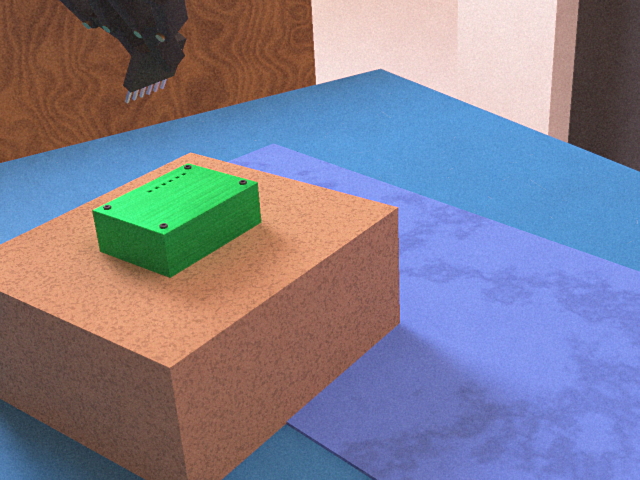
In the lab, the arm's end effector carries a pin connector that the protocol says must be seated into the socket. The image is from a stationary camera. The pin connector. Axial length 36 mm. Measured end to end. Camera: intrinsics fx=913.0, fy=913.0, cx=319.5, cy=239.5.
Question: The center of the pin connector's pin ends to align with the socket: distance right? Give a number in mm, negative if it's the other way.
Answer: 5

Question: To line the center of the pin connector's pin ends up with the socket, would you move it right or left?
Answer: right

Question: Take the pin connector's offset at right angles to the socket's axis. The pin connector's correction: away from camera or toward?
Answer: Toward the camera.

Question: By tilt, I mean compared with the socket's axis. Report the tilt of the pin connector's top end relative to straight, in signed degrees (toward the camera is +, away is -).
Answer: +23.8°

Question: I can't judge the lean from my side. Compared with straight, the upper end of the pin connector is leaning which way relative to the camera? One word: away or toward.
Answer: toward

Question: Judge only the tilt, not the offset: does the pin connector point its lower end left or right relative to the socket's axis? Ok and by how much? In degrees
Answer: left, 19.7 deg
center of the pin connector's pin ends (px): [144, 95]
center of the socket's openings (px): [166, 182]
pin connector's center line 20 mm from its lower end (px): [153, 66]
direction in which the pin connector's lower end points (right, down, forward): [-0.36, 0.64, 0.68]
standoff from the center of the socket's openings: 42 mm
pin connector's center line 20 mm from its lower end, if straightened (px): [139, 58]
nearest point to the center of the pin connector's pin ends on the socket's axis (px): [156, 107]
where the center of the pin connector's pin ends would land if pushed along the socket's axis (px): [155, 168]
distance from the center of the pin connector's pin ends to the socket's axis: 22 mm
